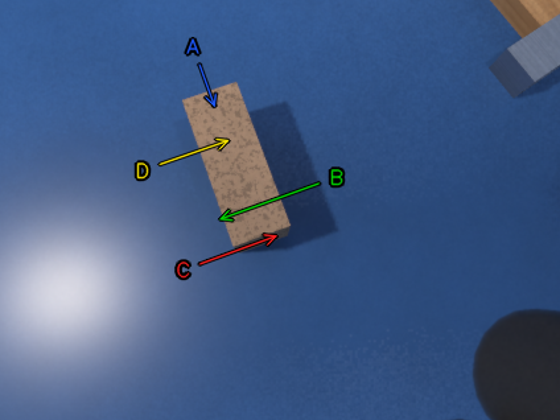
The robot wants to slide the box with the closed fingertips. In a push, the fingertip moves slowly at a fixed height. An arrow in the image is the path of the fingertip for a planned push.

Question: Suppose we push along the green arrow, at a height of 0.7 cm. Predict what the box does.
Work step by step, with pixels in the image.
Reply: The push goes from [319, 183] to [220, 218].
In the image, it goes mostly left.
The center of mass is at [238, 172]. Projected to the push's height, it's at [239, 178].
The push's line passes below the center of mass.
Pushing left, below the center of mass, turns it clockwise.
Answer: It slides, and turns clockwise by about 50° (seen from above).
